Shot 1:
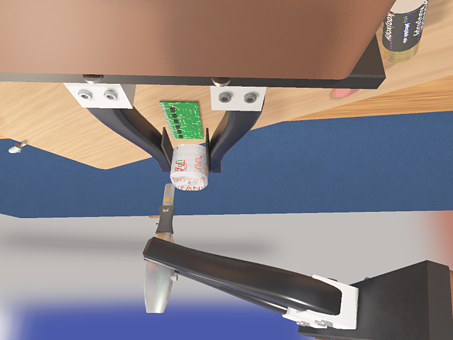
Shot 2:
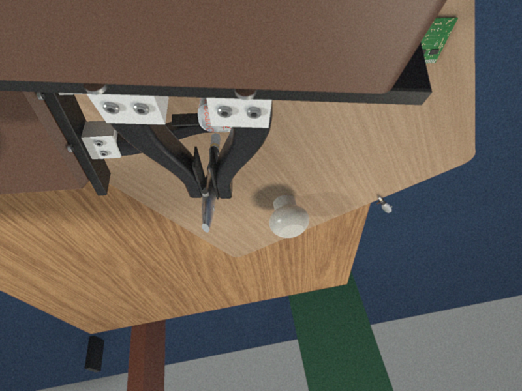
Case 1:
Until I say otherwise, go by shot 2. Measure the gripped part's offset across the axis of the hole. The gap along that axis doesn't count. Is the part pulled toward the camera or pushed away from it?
pushed

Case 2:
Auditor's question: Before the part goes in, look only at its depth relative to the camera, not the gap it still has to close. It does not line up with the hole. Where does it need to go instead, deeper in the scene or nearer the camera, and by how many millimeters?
Nearer the camera, 11.5 mm

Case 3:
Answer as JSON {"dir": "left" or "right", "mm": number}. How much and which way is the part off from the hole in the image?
{"dir": "right", "mm": 1.2}

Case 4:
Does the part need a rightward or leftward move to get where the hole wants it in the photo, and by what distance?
Leftward, 1.2 mm
